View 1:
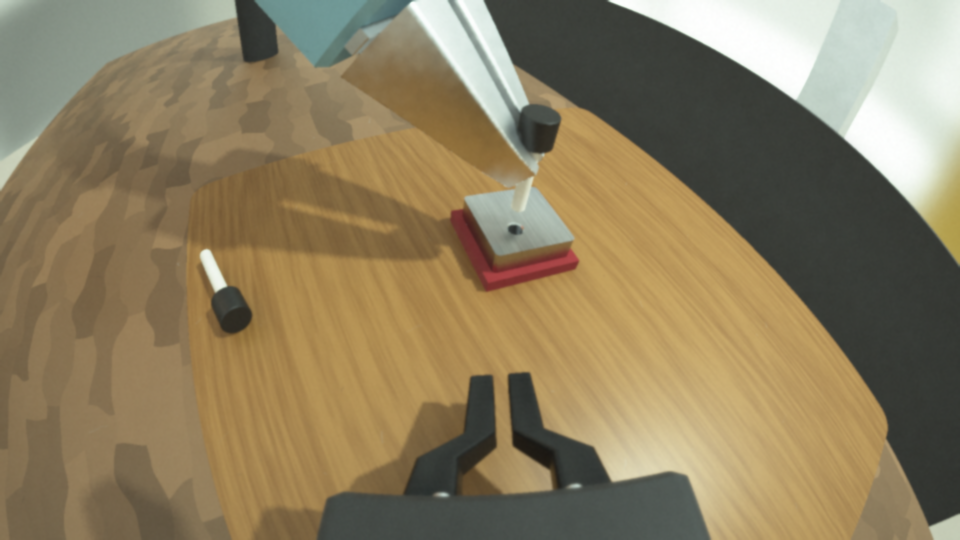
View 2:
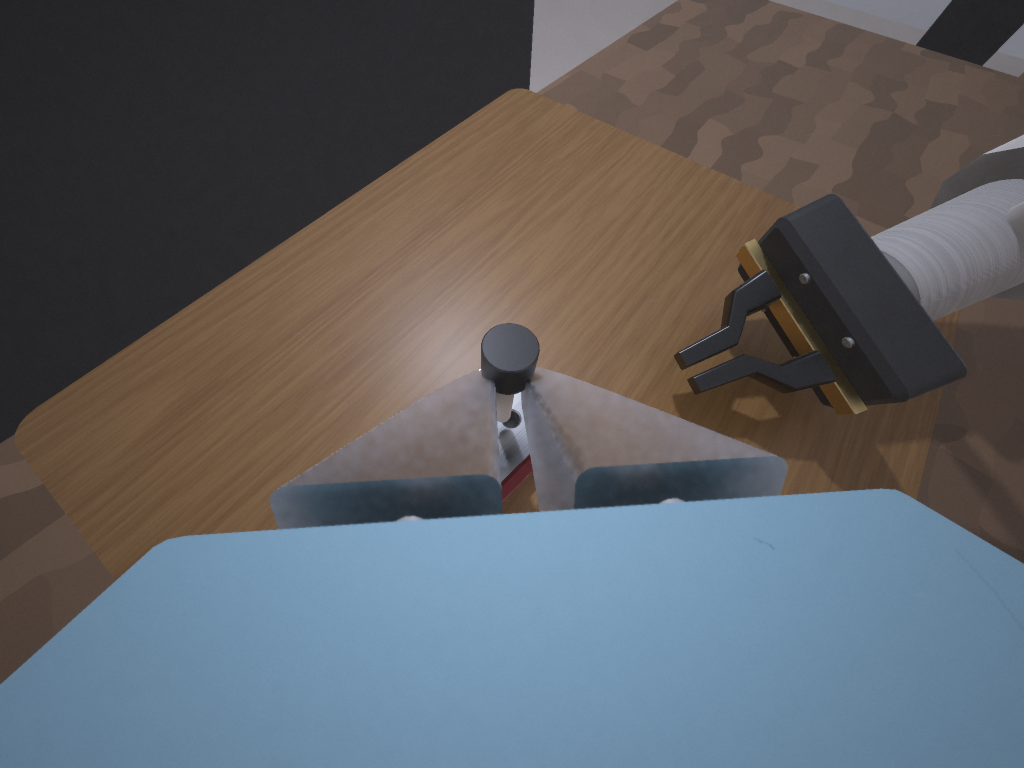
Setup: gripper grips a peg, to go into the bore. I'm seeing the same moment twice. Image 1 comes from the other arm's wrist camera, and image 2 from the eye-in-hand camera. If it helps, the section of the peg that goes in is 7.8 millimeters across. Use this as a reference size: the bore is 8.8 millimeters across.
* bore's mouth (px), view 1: (515, 228)
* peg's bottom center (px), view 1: (517, 208)
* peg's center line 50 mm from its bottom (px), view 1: (536, 132)
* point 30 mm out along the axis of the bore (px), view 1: (526, 186)
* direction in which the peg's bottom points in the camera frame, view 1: [-0.13, 0.60, 0.79]
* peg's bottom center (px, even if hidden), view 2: (502, 415)
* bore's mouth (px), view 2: (511, 418)
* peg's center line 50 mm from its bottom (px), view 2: (508, 362)
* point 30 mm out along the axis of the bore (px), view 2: (512, 394)
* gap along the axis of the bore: 10.7 mm
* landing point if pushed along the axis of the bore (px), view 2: (502, 423)
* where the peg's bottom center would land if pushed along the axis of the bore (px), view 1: (513, 222)

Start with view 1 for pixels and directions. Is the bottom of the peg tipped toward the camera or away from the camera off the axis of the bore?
away

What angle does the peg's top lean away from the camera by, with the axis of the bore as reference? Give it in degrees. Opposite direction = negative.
-3

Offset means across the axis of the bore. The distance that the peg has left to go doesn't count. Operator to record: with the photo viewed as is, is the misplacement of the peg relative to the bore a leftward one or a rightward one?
Leftward

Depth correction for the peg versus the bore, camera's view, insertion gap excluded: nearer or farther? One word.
nearer

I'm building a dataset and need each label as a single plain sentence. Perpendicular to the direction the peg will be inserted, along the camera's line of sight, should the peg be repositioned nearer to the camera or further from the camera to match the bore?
It should be repositioned nearer to the camera.
